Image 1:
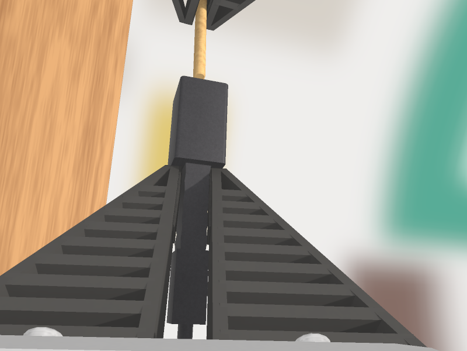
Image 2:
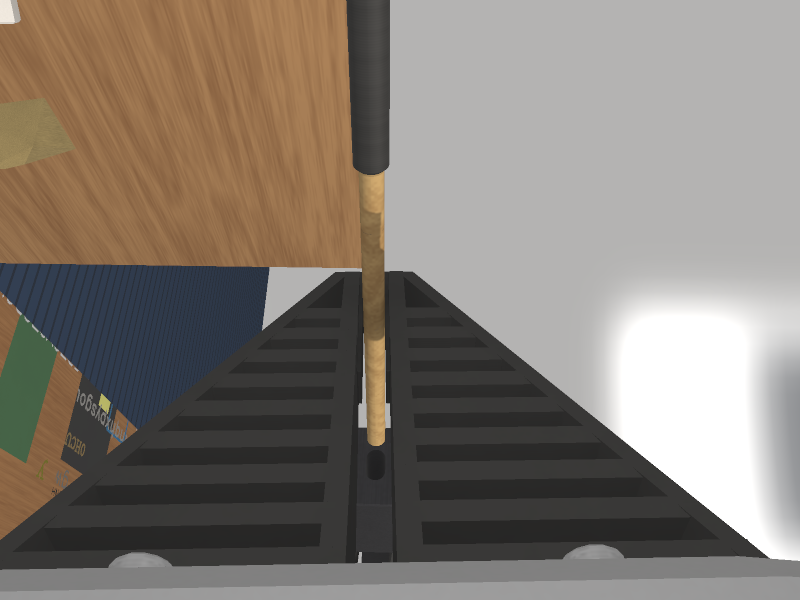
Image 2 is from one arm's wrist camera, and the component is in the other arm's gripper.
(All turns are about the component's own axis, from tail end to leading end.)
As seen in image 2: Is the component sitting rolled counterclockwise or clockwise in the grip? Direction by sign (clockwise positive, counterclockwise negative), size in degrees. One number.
-11
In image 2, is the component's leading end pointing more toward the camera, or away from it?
toward
